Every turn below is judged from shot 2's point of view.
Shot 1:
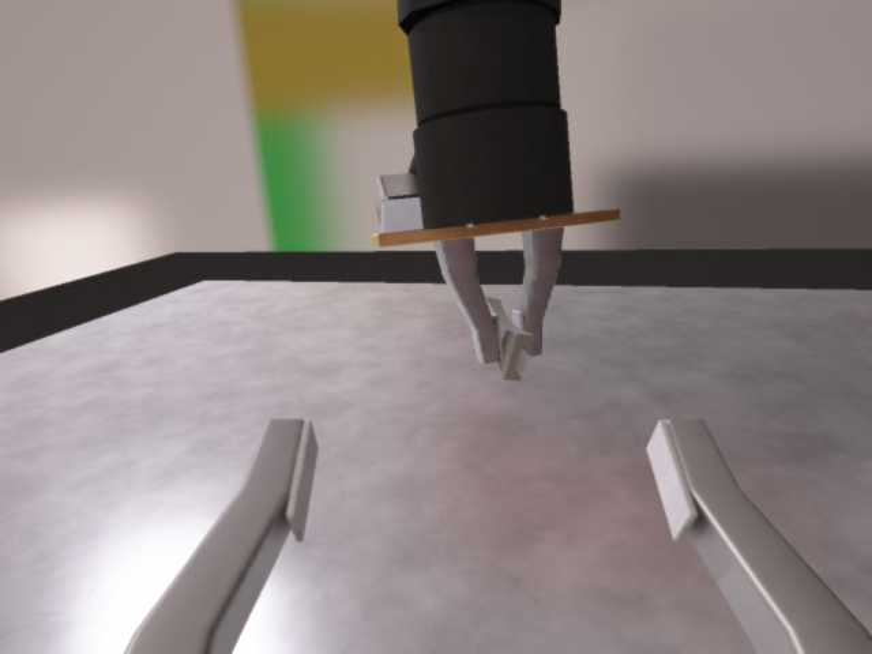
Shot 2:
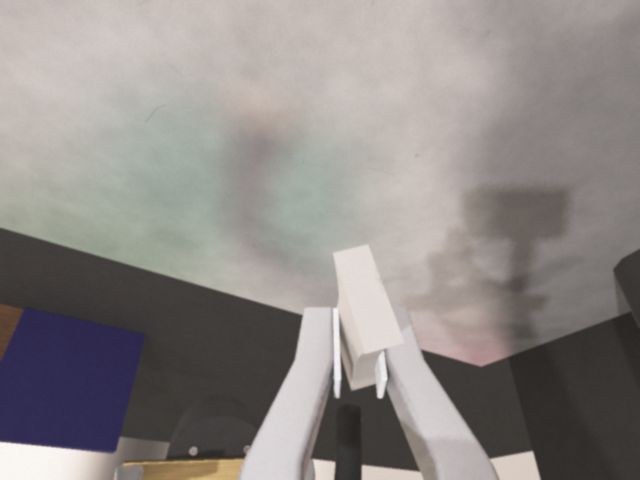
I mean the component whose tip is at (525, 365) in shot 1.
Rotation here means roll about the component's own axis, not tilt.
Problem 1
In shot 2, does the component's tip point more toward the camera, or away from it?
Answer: away
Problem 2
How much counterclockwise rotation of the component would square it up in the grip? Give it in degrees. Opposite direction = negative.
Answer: -15
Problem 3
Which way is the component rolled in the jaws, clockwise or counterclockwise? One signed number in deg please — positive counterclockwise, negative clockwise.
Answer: 15
